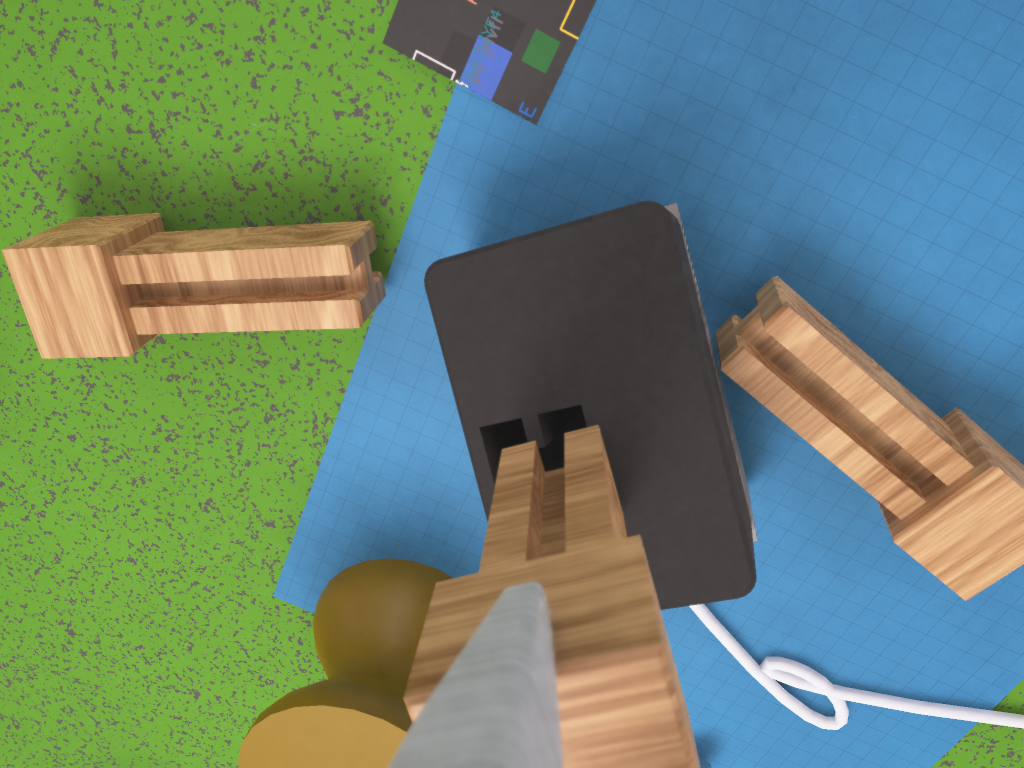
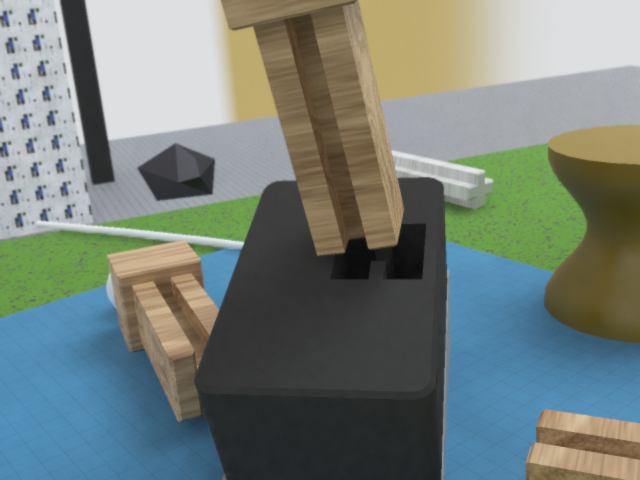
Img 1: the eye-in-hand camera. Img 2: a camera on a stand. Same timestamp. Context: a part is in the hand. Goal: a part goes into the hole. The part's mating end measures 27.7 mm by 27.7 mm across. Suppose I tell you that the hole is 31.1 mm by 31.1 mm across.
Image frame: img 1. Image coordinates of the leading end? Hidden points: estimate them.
(563, 480)

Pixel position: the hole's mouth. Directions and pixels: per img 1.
(542, 467)

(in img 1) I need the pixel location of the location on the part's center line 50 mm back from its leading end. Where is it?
(563, 566)

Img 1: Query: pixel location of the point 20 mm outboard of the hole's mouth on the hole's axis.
(527, 486)

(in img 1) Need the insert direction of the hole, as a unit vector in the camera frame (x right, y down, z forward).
[0.24, -0.15, 0.96]

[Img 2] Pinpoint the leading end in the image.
(362, 234)

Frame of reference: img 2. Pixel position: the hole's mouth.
(379, 250)

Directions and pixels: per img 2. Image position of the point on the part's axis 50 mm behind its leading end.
(329, 99)

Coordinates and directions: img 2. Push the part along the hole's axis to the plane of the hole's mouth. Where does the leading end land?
(363, 244)

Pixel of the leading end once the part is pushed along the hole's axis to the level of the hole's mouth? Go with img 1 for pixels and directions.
(565, 476)

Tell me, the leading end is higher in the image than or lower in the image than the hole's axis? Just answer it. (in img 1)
lower

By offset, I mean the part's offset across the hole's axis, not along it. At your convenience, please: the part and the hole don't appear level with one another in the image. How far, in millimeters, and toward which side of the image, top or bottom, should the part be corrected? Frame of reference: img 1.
Toward the top, 2 mm

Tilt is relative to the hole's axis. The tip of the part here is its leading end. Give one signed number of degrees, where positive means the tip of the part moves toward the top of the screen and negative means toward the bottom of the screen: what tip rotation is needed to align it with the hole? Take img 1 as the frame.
-8

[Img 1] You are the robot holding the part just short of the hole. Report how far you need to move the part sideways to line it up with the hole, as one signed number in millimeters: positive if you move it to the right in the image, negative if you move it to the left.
-7 mm

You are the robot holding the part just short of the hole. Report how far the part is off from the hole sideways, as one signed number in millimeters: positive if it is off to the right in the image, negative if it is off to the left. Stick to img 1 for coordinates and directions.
+7 mm

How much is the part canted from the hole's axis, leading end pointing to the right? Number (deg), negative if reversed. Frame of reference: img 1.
-11

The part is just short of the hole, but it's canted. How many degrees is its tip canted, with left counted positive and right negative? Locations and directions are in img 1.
+11°

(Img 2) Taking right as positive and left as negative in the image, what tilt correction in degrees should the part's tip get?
-7°

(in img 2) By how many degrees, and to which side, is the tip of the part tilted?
7° to the right

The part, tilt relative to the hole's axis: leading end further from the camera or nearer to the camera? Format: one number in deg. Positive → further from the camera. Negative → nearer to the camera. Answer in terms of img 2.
-11
